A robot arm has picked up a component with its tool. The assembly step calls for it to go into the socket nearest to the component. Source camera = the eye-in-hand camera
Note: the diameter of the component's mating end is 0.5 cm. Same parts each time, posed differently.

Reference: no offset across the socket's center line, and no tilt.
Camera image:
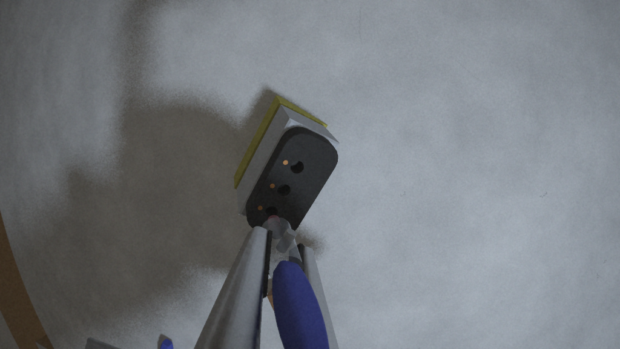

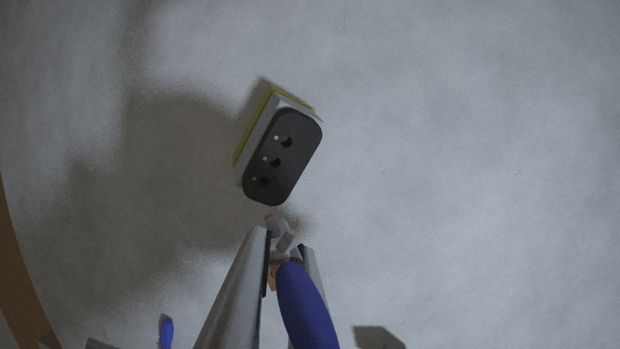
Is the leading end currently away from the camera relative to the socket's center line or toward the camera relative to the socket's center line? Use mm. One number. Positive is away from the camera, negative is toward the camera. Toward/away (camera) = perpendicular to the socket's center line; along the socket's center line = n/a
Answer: 1
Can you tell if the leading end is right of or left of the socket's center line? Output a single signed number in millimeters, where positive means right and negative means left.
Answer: -1
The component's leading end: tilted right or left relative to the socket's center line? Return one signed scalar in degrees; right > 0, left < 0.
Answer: -4
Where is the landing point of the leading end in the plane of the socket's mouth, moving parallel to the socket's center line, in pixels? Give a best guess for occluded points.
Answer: (262, 185)

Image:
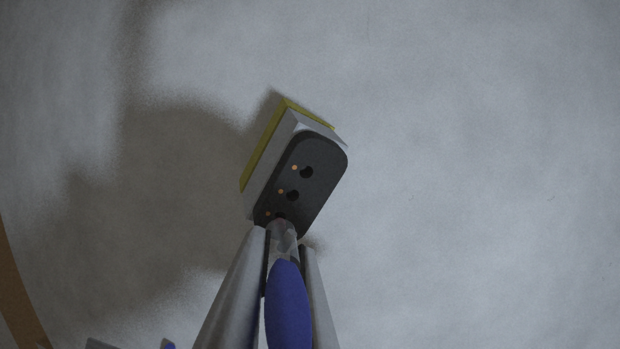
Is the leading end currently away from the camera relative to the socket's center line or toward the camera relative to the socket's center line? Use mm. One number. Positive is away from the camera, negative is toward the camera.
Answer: 1
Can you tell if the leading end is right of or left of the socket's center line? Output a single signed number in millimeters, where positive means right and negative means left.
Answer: -1
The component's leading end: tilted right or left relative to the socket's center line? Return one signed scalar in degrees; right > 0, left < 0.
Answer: 6
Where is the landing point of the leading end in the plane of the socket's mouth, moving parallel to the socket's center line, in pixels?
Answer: (278, 219)
